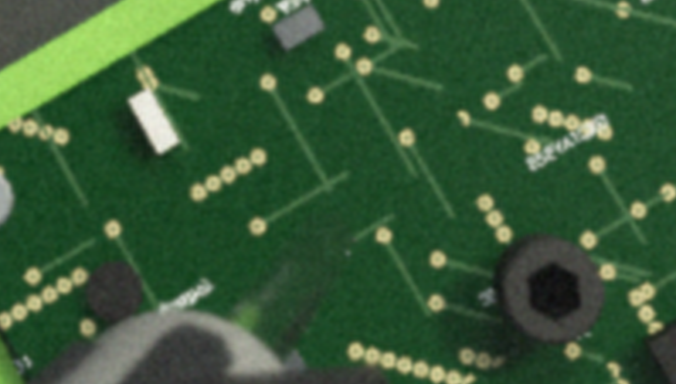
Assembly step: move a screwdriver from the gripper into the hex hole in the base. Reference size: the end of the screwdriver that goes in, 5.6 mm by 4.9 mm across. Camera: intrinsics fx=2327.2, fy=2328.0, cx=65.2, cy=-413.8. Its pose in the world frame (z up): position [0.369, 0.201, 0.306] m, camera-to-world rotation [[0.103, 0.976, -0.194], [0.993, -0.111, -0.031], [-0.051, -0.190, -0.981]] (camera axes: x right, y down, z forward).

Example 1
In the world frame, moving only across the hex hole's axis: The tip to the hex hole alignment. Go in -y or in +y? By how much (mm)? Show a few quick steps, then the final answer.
Move right ≈ 23.5 mm, along [0.10, 0.99, 0.00]
Move down in the image ≈ 6.5 mm, along [0.99, -0.10, 0.00]
y: 23.5 × 0.99 + 6.5 × -0.1 = 22.6 mm
=> 22.6 mm +y

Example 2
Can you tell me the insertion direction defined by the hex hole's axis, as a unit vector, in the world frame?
[0.00, 0.00, -1.00]

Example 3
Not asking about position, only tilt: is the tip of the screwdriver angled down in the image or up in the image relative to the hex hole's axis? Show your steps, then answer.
Tip at [327, 238]
50 mm back along its center line: [246, 353]
If it were straight, that would be at [367, 297]
The difference has a component of 58.5 px down in the image
At about 14.22 px/mm, that's 58.5 / 14.22 = 4.1 mm
Its back end leans asin(4.1 / 50) = 5° that way, so its tip points up in the image
=> Up

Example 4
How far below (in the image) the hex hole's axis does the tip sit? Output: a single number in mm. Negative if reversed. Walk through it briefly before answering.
Tip at [327, 238], hex hole at [553, 292]
Gap along the axis ≈ 17.2 mm
Pushed straight in, it lands at [317, 224]
Its miss has a component of 66.4 px up in the image
Scale that way ≈ 10.27 px/mm
Offset = 66.4 / 10.27 = 6.5 mm
=> -6.5

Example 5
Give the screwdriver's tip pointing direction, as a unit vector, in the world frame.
[-0.06, 0.19, -0.98]

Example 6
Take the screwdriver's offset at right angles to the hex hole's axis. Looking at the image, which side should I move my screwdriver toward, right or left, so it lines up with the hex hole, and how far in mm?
Right, 23.5 mm

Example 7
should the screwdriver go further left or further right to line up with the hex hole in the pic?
further right

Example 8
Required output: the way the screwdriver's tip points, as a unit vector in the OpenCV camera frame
[0.23, 0.10, 0.97]

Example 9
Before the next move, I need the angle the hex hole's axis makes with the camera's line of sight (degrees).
10

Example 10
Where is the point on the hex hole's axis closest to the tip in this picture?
[582, 311]

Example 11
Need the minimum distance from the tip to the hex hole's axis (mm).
24.4

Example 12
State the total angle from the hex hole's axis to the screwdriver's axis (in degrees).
11
